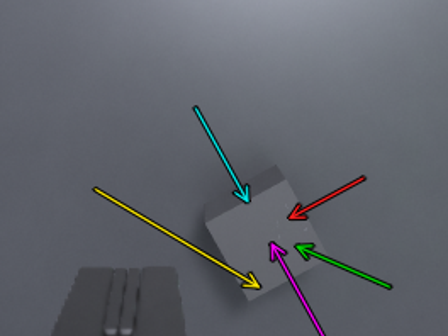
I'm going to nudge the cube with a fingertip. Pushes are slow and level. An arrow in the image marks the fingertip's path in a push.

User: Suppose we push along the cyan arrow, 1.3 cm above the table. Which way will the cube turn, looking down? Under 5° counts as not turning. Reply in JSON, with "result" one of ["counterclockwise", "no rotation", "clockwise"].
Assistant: {"result": "no rotation"}
